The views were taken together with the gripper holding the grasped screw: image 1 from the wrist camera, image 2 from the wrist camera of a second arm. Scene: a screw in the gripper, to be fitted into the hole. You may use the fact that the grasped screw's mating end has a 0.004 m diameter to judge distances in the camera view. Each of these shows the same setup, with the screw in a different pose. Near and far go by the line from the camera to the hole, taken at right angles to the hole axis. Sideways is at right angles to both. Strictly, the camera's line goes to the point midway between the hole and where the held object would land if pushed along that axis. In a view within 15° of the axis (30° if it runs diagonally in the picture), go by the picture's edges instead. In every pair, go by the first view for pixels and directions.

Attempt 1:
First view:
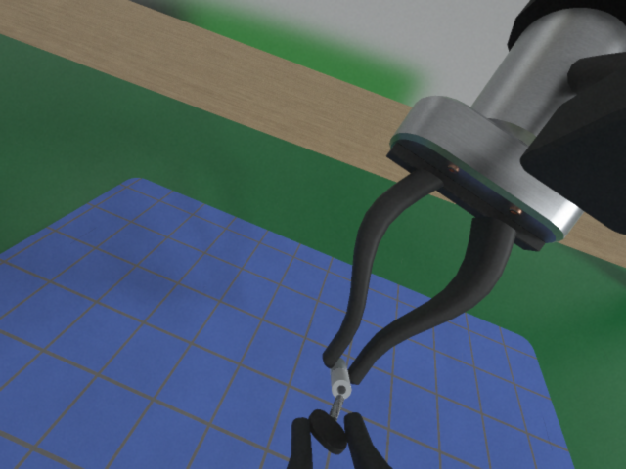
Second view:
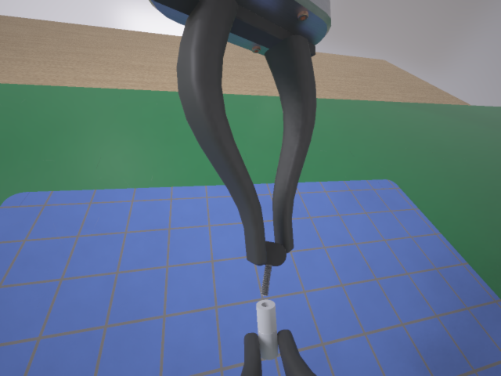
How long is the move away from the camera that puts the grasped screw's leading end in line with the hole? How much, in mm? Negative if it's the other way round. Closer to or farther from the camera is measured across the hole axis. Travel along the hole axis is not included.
-1.7

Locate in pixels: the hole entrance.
(341, 389)

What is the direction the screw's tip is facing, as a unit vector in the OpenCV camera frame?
[0.33, -0.04, 0.94]

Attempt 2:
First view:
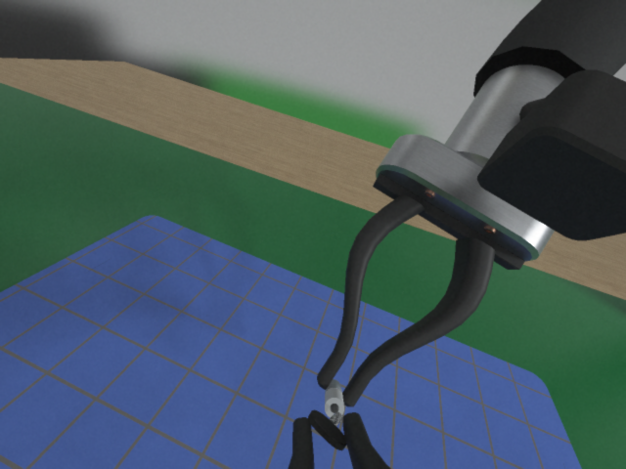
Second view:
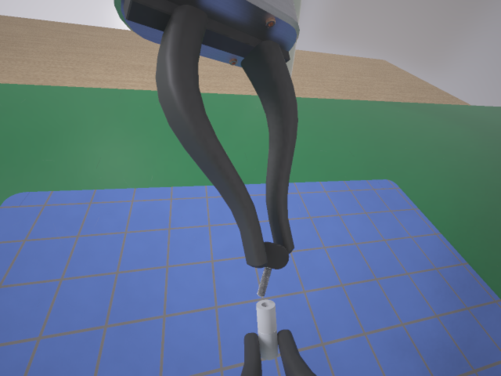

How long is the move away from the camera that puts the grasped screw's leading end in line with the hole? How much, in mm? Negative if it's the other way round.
-1.6

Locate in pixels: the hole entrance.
(334, 408)

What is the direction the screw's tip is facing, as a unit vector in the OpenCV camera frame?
[0.29, 0.36, 0.89]

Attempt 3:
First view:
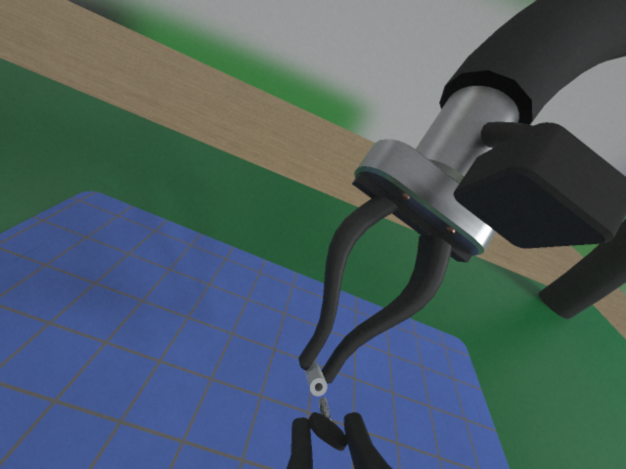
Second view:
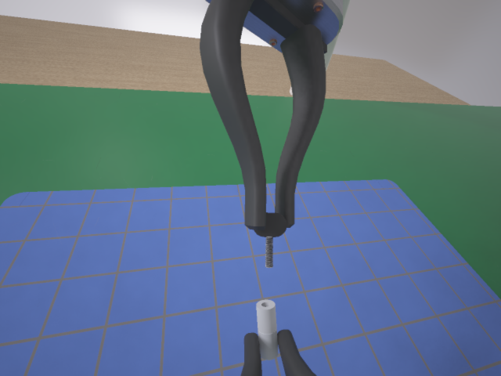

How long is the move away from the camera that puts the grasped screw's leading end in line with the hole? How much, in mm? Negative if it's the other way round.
+3.1

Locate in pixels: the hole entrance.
(318, 387)

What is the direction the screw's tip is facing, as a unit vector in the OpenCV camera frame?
[-0.06, 0.06, 1.00]

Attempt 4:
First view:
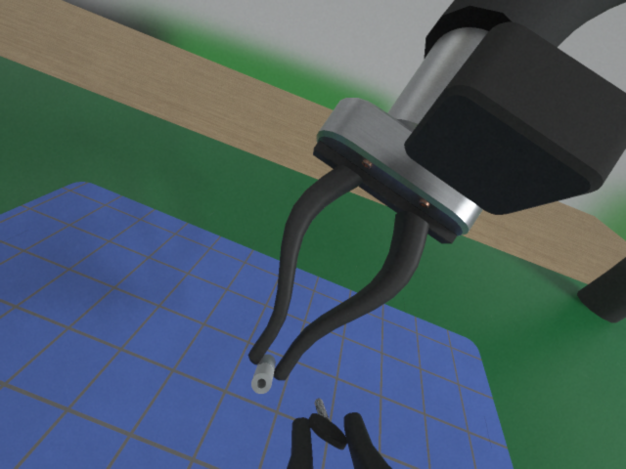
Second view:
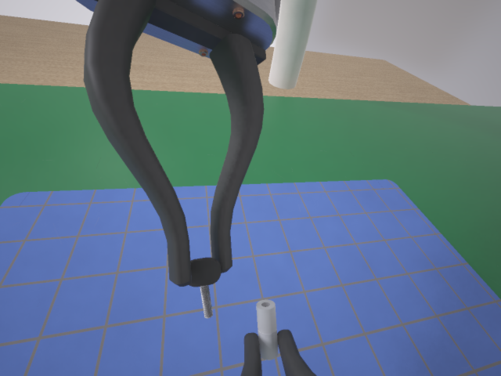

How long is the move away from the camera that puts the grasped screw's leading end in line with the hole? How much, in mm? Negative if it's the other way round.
-7.5

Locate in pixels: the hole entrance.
(261, 383)

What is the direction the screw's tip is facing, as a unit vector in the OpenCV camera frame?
[-0.16, 0.07, 0.98]

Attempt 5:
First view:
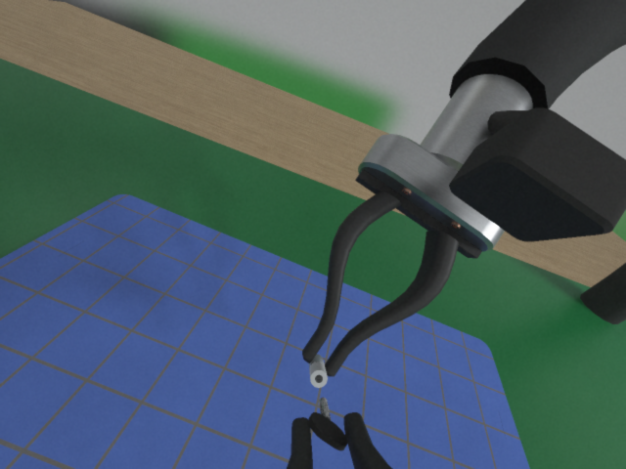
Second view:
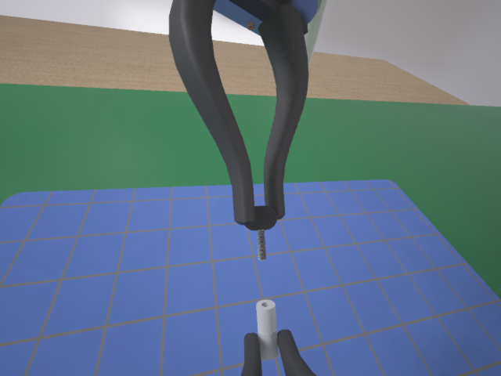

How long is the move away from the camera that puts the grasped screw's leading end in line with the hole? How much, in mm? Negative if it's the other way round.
0.0

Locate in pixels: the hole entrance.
(318, 378)

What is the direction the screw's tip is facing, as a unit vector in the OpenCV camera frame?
[-0.06, 0.06, 1.00]

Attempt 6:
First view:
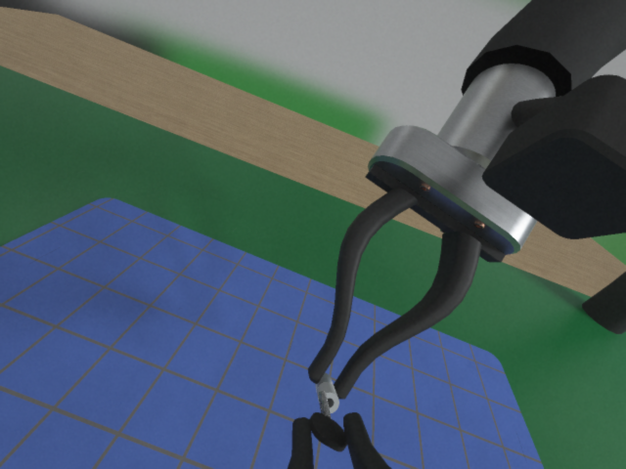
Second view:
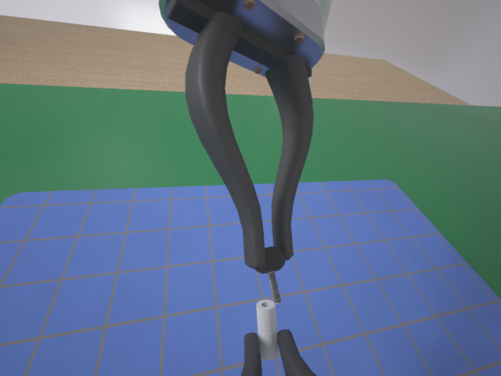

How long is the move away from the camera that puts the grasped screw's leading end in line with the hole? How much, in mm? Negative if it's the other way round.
+5.6

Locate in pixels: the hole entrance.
(329, 403)

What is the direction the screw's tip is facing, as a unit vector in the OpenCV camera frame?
[-0.09, -0.13, 0.99]
